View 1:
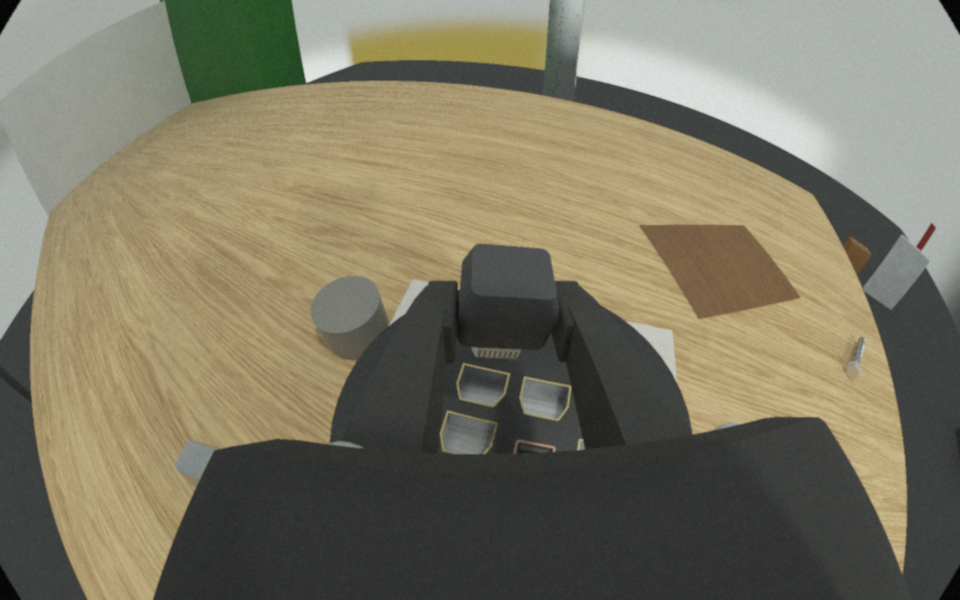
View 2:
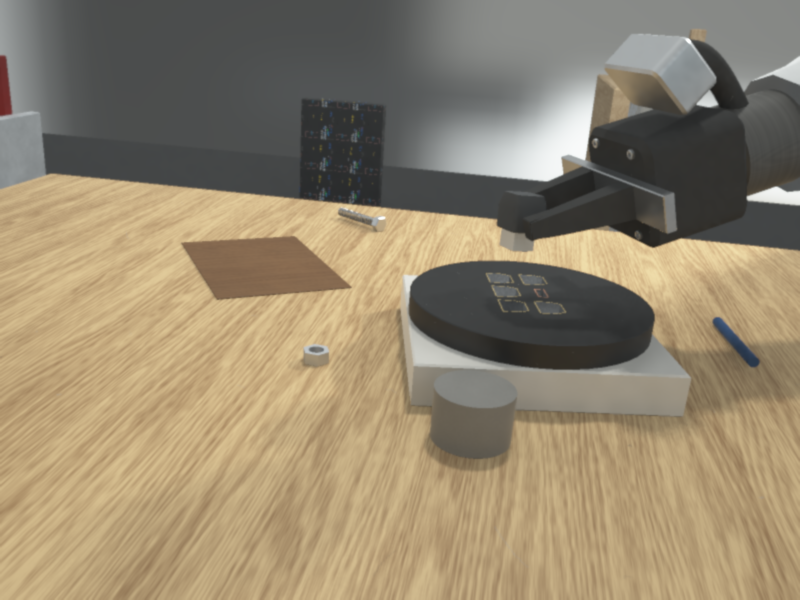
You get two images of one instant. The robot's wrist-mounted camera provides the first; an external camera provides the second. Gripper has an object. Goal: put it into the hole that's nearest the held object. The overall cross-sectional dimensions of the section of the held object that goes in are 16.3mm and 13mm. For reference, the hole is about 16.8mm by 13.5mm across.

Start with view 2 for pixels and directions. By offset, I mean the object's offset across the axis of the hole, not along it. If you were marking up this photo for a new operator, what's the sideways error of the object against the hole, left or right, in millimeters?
Left, 1.9 mm
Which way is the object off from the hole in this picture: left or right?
left
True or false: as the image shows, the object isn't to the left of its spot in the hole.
False
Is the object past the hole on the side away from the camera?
Yes
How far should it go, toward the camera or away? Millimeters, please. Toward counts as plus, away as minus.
+3.5 mm
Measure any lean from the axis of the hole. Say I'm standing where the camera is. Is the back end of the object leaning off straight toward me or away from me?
Away
